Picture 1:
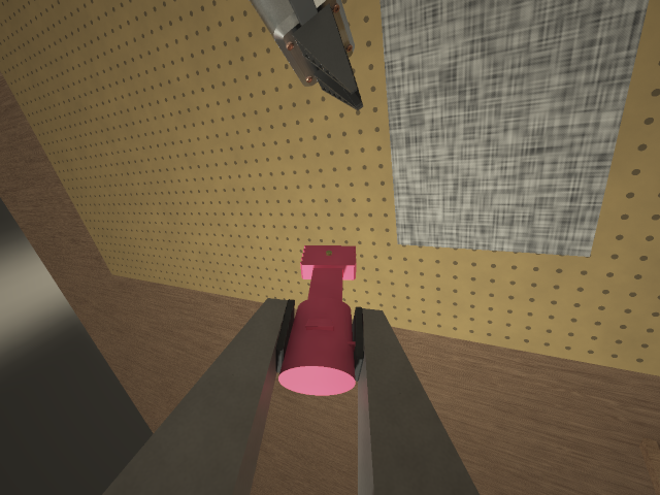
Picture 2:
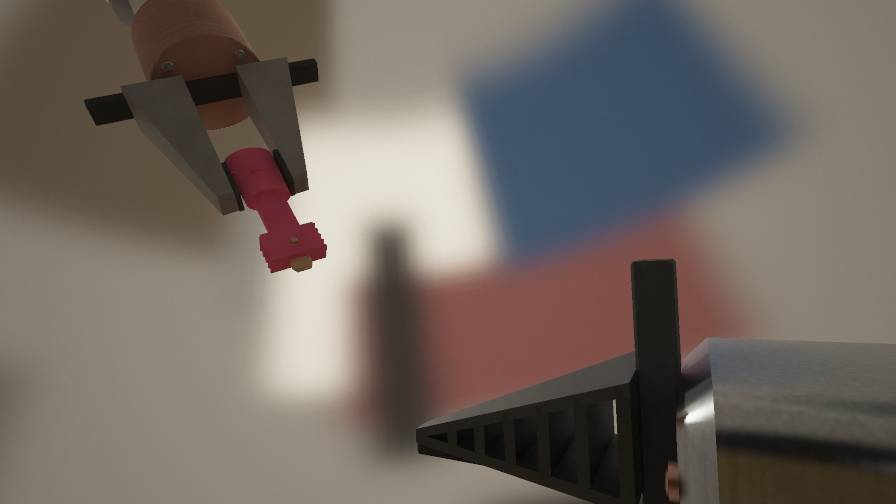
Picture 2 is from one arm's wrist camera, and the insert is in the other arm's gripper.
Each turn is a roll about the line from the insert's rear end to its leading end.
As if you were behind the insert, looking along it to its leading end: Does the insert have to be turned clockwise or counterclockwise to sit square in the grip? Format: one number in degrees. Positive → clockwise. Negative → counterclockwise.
7
